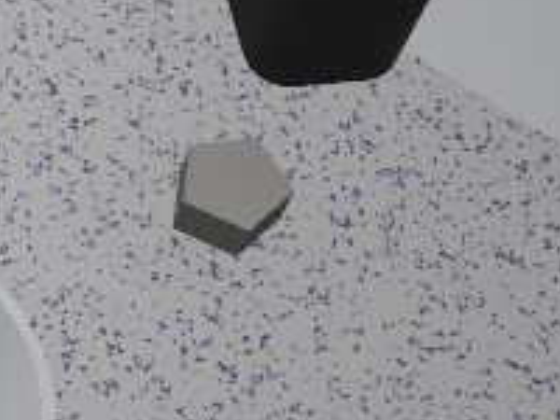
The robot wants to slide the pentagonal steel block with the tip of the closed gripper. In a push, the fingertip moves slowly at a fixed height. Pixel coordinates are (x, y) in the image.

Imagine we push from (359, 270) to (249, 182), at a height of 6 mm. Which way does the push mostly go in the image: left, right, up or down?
left

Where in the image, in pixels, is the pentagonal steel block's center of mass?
(228, 194)

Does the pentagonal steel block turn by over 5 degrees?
Yes
